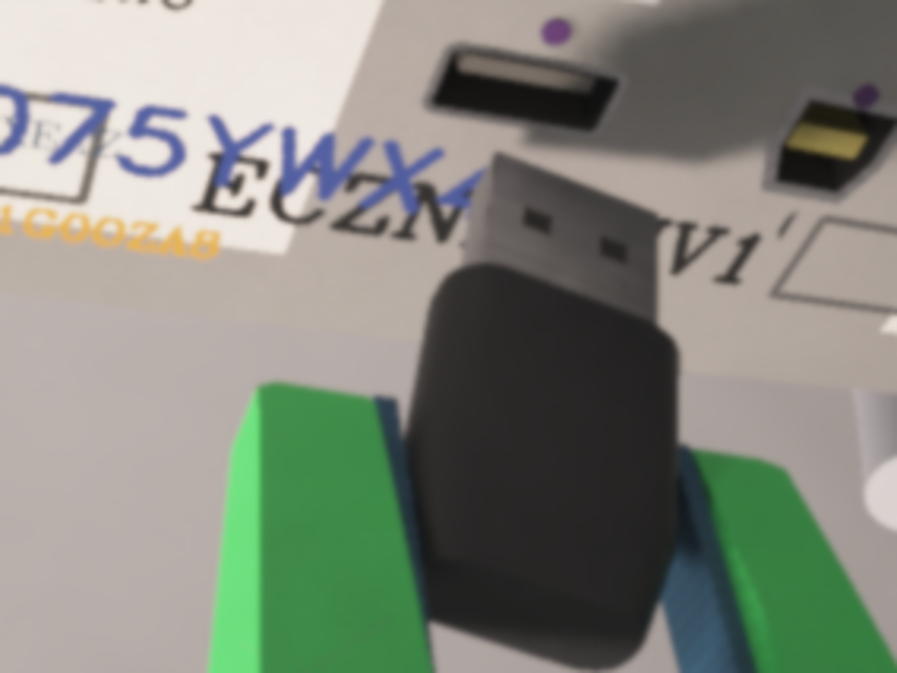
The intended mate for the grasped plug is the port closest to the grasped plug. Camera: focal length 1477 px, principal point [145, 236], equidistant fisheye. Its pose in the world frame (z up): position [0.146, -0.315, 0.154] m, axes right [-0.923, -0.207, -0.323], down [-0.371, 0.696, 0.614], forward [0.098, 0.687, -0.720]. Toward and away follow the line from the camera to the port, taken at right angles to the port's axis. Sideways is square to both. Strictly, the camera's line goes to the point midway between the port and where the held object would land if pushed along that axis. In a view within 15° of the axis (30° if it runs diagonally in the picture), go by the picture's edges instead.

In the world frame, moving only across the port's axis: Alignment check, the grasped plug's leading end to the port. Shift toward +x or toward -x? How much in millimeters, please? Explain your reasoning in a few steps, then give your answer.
Move to the right ≈ -0.1 mm, along [-0.75, -0.59, -0.29]
Move away from the viewer ≈ -5.1 mm, along [-0.55, 0.81, -0.21]
x: -0.1 × -0.75 + -5.1 × -0.55 = 2.9 mm
Answer: 2.9 mm +x

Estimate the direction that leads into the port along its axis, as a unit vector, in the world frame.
[0.36, 0.00, -0.93]

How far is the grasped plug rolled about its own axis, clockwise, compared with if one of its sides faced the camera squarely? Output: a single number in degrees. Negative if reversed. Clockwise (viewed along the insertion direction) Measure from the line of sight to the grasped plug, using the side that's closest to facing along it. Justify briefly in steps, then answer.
Across its tip, its midline runs from [482, 172] to [646, 235]
Square to the camera, that would run from [476, 197] to [655, 211]
So it's rolled about 21° clockwise
Answer: 21

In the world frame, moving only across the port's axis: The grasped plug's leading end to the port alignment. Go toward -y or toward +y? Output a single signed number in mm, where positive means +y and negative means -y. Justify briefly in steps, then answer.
Move to the right ≈ -0.1 mm, along [-0.75, -0.59, -0.29]
Move away from the viewer ≈ -5.1 mm, along [-0.55, 0.81, -0.21]
y: -0.1 × -0.59 + -5.1 × 0.81 = -4.1 mm
Answer: -4.1

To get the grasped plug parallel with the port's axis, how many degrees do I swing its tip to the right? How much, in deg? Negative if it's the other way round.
-14

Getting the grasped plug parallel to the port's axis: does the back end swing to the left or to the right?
Right

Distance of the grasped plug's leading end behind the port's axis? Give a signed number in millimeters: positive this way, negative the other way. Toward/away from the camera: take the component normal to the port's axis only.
5.1

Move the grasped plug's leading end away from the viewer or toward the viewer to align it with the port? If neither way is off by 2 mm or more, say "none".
Toward

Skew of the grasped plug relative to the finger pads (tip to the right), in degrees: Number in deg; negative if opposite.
14

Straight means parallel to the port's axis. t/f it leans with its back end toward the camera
true

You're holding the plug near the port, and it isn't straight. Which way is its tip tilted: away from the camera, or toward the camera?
away
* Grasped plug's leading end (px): [565, 203]
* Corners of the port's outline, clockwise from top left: [453, 47], [621, 78], [593, 132], [428, 105]
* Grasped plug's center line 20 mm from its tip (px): [546, 426]
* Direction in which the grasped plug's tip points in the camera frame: [0.26, -0.64, 0.72]
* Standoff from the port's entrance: 6.1 mm
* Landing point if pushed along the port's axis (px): [545, 143]
